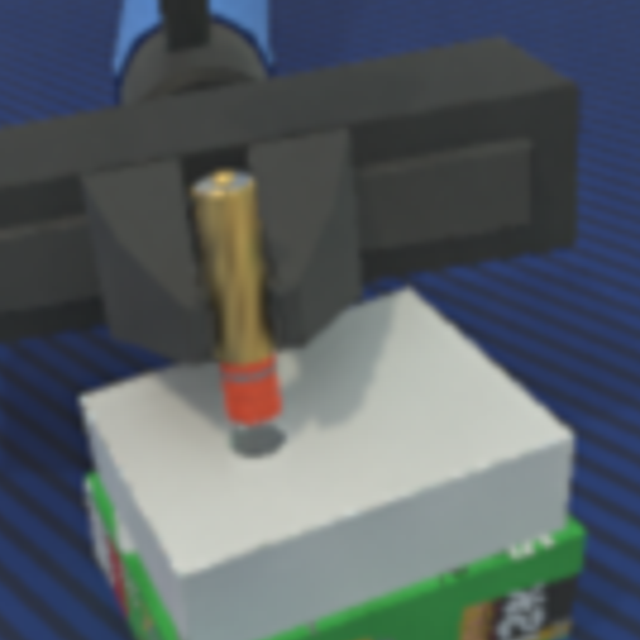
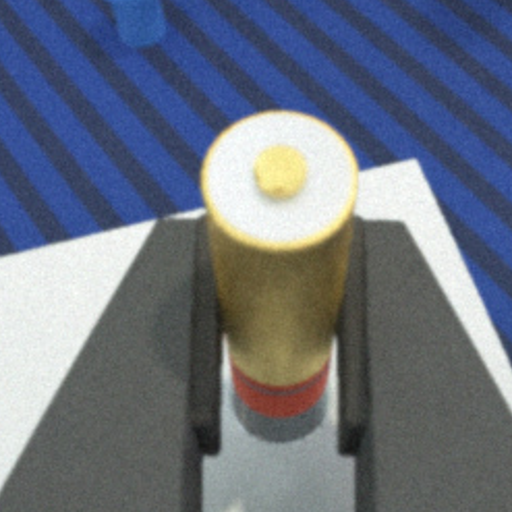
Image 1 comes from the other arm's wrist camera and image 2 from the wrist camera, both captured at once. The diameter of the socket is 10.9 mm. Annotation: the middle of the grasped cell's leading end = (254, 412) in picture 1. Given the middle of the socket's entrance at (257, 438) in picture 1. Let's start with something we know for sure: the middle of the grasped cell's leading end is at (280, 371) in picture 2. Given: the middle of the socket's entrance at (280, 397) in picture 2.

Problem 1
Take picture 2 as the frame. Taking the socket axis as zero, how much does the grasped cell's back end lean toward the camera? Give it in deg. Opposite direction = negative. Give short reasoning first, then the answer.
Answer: If it were straight, the grasped cell would be seen about 27° from end-on
It's seen about 17° from end-on
Its back end leans 27 - 17 = 10° toward the camera, so its tip points away from the camera
Answer: 10
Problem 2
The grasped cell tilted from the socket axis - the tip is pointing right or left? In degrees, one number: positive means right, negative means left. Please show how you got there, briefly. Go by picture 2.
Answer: Tip at (280, 371)
30 mm back along its center line: (280, 259)
If it were straight, that would be at (278, 204)
The difference has a component of 1.0 px right
At about 12.5 px/mm, that's 1.0 / 12.5 = 0.1 mm
Its back end leans asin(0.1 / 30) = 0° that way
Answer: 0
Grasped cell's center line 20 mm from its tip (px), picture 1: (241, 314)
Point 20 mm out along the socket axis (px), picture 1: (246, 352)
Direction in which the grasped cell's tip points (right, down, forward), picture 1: [0.17, 0.84, 0.51]
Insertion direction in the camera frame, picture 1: [0.17, 0.75, 0.64]
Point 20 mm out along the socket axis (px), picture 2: (279, 307)
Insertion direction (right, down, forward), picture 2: [0.00, 0.55, 0.84]
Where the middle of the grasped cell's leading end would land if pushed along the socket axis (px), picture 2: (280, 396)
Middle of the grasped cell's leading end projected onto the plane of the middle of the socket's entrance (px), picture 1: (257, 439)
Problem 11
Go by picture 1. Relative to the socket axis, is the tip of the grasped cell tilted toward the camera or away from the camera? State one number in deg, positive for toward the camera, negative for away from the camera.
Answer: 10
